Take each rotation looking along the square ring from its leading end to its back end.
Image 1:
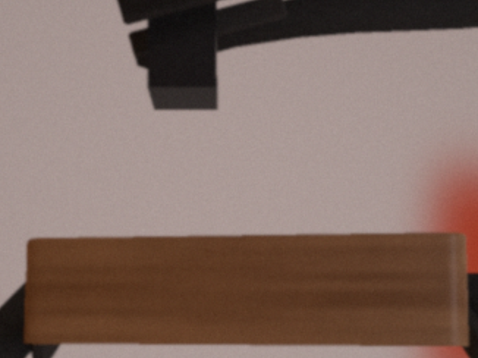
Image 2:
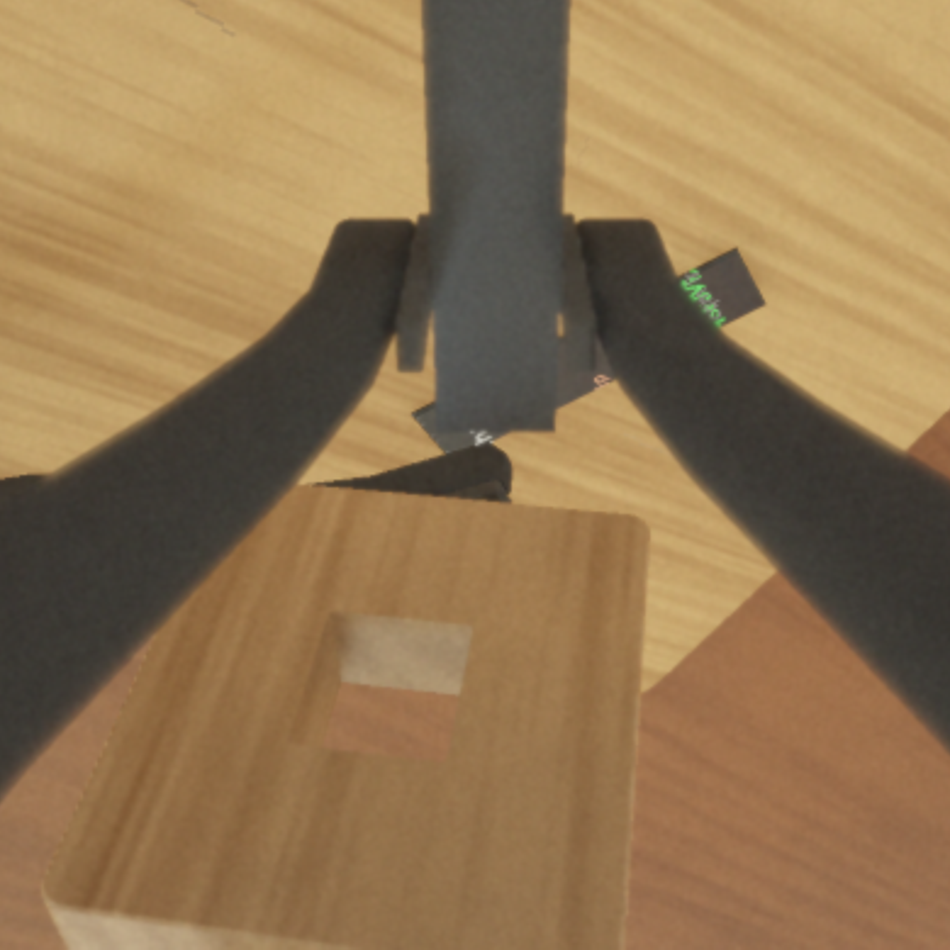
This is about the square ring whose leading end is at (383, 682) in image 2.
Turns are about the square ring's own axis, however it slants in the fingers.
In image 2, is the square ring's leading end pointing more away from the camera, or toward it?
Toward

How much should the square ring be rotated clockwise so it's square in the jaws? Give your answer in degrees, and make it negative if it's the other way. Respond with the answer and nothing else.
-6

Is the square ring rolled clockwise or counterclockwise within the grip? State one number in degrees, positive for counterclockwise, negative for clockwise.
-6
